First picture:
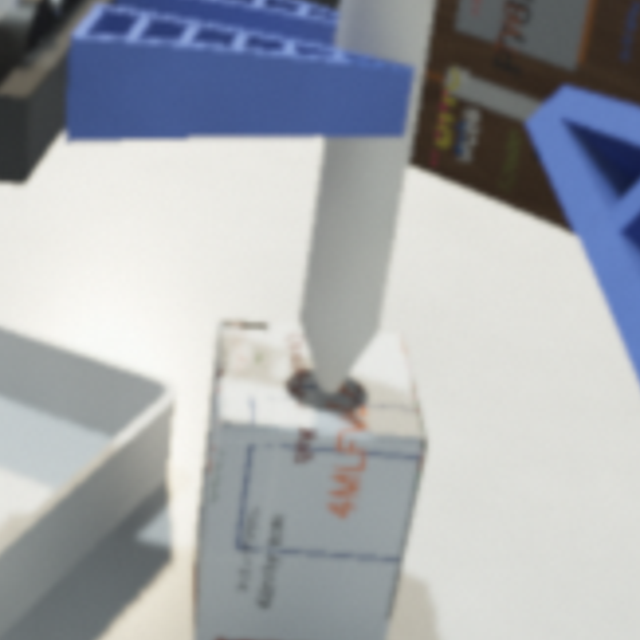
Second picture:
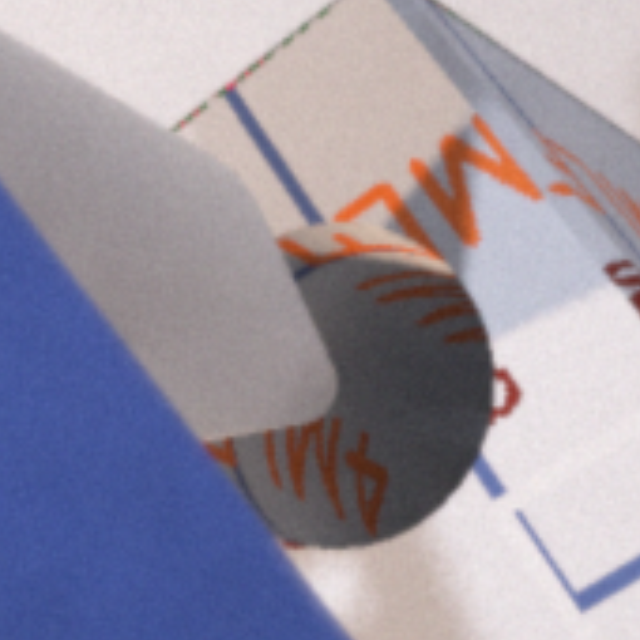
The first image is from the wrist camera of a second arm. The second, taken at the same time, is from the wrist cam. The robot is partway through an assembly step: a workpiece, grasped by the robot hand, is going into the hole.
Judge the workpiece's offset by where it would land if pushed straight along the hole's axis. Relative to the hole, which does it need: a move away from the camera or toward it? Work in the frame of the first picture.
toward

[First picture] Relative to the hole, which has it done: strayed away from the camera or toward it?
away

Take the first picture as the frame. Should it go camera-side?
Yes.
